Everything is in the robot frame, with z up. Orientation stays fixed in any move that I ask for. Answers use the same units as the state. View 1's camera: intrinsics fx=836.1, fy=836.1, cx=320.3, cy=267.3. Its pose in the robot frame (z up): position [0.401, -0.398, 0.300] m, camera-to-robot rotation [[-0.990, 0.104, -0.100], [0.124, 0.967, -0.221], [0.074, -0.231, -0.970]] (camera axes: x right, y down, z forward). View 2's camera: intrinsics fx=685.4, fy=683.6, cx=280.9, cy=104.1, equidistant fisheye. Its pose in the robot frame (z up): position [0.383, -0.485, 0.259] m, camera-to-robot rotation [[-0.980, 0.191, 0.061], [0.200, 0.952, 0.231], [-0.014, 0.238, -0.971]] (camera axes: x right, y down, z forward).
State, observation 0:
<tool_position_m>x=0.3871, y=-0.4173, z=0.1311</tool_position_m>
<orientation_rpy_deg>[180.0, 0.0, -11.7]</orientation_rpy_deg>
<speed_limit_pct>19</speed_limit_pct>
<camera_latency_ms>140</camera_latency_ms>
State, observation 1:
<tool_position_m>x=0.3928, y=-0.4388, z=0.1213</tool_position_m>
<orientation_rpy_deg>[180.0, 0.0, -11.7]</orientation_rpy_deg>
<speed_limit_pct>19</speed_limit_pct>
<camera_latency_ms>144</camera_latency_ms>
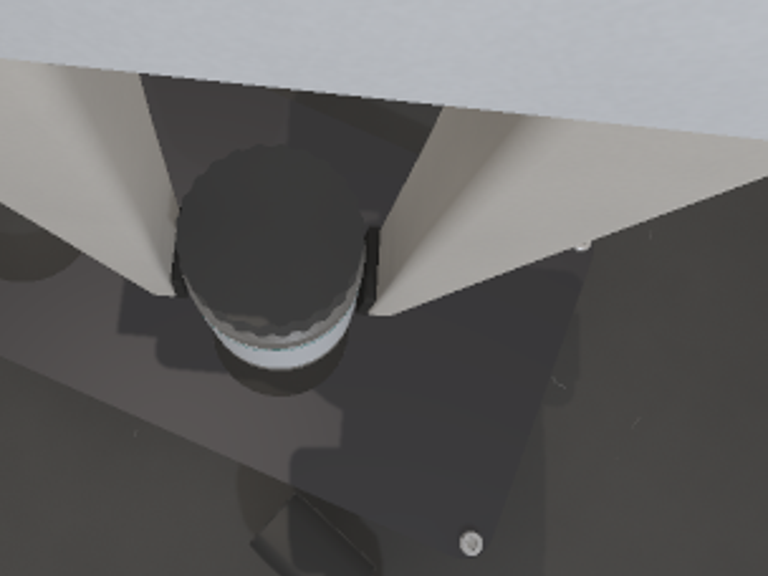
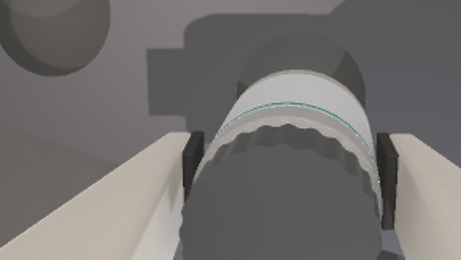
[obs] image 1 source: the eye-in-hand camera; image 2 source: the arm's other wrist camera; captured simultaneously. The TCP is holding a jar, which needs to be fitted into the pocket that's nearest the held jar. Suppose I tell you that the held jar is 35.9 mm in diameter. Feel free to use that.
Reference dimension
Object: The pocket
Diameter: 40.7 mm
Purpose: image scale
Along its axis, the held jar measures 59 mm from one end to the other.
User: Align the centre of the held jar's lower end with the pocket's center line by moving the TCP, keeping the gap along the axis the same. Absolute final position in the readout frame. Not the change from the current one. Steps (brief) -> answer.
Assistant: Now at x=0.3928, y=-0.4388, z=0.1213
Move by x=-0.0012, y=0.0002, z=0.0000
x: 0.3928 - 0.0012 = 0.3916
y: -0.4388 + 0.0002 = -0.4386
z: 0.1213 + 0.0000 = 0.1213
Answer: x=0.3916, y=-0.4386, z=0.1213
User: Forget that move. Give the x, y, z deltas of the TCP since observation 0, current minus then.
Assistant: x=0.0057, y=-0.0215, z=-0.0098
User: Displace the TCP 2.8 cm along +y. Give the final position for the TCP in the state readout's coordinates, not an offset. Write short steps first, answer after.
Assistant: Now at x=0.3928, y=-0.4388, z=0.1213
Move by x=0.0000, y=0.0280, z=0.0000
x: 0.3928 + 0.0000 = 0.3928
y: -0.4388 + 0.0280 = -0.4108
z: 0.1213 + 0.0000 = 0.1213
Answer: x=0.3928, y=-0.4108, z=0.1213
